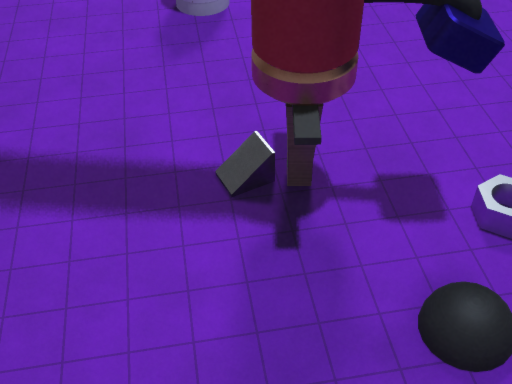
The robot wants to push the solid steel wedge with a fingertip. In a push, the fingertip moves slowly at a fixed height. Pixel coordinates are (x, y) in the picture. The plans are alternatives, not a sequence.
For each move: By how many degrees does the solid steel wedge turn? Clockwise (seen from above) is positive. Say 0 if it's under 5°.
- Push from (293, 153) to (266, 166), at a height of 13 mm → 28
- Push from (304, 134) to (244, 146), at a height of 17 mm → -48
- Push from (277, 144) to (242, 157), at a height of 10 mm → -51
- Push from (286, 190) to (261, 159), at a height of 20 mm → -22
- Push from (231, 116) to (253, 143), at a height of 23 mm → 32
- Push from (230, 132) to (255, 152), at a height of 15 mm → 36
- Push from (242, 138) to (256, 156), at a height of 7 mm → 32
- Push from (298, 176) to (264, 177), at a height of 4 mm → 20
